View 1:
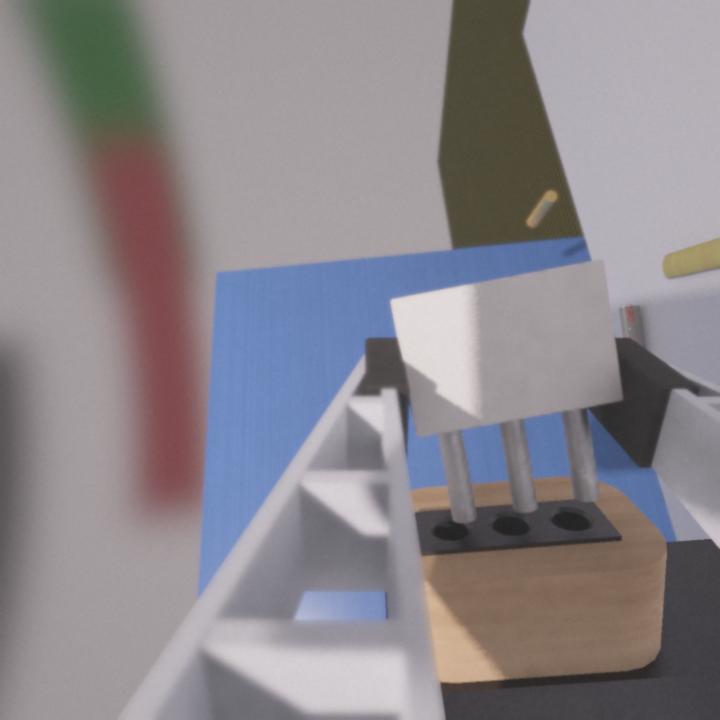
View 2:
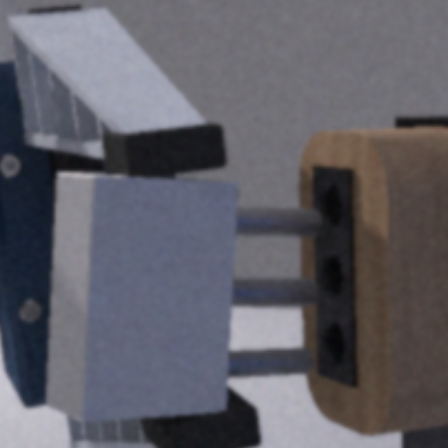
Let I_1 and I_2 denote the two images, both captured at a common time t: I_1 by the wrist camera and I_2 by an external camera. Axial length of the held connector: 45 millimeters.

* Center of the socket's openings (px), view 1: (510, 523)
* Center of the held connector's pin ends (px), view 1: (525, 507)
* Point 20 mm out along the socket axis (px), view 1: (508, 430)
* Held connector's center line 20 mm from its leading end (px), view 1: (509, 408)
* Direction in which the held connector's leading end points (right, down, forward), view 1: [0.19, 0.98, 0.10]
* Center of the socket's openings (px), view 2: (332, 275)
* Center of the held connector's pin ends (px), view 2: (309, 292)
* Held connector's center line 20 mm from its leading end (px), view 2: (209, 293)
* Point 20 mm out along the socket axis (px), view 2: (225, 285)
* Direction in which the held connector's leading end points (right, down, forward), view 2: [0.78, 0.02, 0.62]
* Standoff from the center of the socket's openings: 3.9 mm
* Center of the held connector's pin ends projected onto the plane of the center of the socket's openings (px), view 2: (330, 290)
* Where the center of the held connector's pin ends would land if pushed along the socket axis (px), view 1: (525, 524)
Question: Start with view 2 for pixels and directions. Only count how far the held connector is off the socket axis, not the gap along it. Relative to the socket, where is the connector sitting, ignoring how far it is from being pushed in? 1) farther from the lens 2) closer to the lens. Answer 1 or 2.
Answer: 1
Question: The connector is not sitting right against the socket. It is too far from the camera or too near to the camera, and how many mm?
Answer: Too far from the camera, by 1.3 mm.
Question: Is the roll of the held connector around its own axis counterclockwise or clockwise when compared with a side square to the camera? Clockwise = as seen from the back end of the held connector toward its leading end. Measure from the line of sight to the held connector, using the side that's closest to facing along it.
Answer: Clockwise
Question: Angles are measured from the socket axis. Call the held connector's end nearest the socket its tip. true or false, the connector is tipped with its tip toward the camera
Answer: false
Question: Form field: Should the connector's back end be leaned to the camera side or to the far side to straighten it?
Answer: The back end should be leaned 9° to the far side.
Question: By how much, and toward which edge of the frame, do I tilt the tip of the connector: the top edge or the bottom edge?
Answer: 4° toward the top edge
